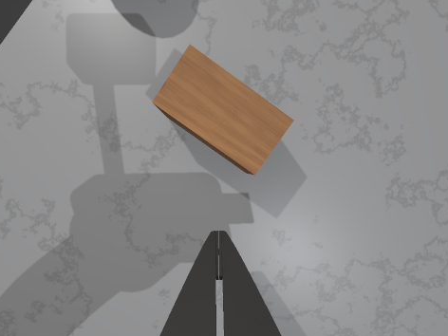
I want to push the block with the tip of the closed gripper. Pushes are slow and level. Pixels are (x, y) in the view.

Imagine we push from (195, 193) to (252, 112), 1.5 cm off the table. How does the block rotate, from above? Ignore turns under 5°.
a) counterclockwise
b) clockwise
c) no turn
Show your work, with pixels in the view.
In the view, it goes mostly up.
The center of mass is at (222, 118).
The push's line passes right of the center of mass.
Pushing up, right of the center of mass, turns it counterclockwise.
Answer: a
